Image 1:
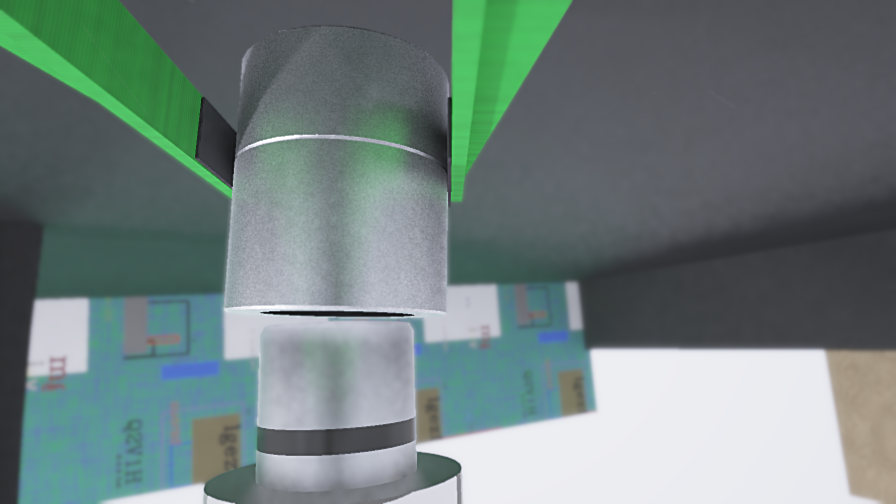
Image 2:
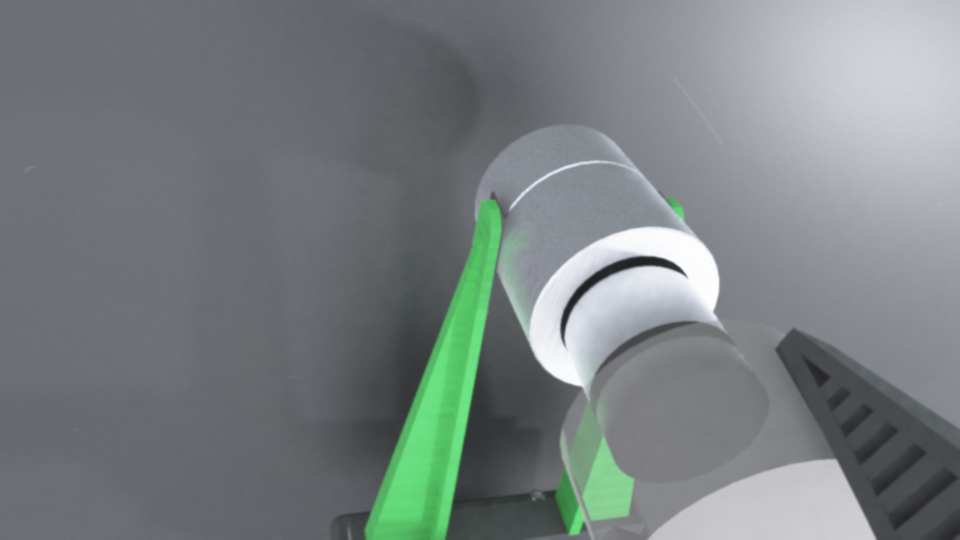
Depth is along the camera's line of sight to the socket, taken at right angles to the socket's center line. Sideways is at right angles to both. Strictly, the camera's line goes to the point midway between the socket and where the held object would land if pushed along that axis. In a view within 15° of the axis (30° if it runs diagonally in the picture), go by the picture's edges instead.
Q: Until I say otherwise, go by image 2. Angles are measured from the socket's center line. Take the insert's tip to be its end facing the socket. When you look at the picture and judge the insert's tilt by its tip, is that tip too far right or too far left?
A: The tip is too far right.
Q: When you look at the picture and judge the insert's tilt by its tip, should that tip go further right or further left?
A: The tip should go further left.
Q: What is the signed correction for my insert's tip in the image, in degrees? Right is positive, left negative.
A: -3°
